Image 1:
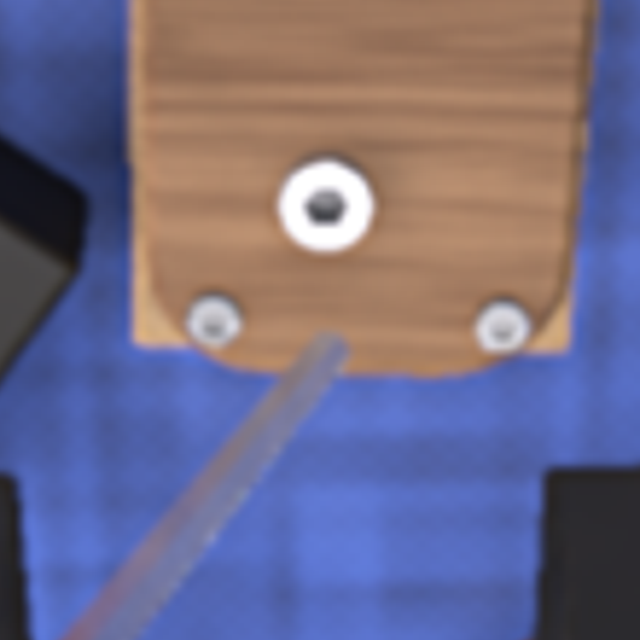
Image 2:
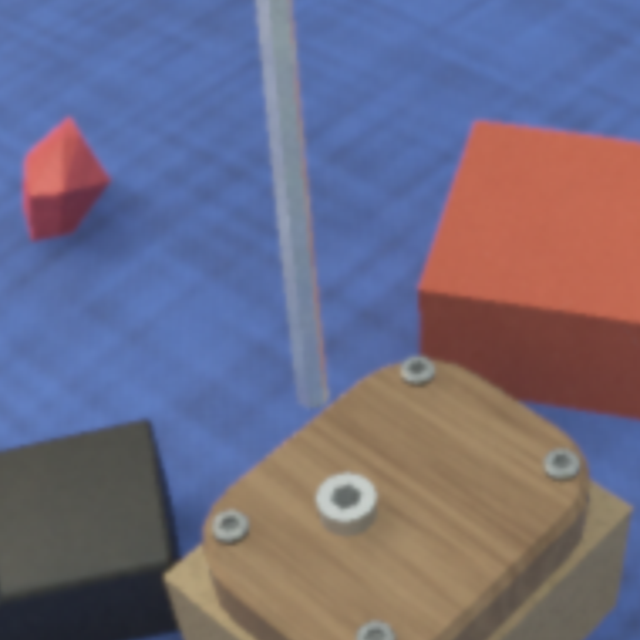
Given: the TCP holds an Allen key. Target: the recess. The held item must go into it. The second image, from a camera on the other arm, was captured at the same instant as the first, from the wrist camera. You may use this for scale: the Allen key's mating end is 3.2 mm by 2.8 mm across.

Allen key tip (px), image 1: (330, 351)
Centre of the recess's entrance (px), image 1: (326, 207)
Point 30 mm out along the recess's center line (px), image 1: (336, 386)
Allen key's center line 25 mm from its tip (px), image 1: (255, 444)
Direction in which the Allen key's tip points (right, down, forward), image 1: [0.18, -0.39, 0.90]
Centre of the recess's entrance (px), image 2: (346, 496)
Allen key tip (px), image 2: (313, 401)
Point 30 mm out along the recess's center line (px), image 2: (325, 306)
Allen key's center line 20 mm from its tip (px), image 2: (294, 221)
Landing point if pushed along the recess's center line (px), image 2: (327, 512)
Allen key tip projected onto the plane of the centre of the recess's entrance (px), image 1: (324, 243)
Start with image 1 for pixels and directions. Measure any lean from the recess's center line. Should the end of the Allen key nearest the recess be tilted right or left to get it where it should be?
left
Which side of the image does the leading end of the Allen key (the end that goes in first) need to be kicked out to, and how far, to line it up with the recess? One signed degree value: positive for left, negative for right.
12°
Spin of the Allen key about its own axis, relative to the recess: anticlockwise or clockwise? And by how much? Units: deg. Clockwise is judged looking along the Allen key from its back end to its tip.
Unclear from this view: probably between 6° clockwise and 26° anticlockwise. I'd look again from closer, or from another side.
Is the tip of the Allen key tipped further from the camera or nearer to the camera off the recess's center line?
Further
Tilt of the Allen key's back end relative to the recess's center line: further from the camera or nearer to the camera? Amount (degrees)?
13° nearer
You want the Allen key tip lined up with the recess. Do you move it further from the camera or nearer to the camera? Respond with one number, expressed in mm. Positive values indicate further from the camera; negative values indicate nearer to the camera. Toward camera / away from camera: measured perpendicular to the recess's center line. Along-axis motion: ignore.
-2.9
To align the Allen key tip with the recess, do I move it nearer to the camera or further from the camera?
Nearer
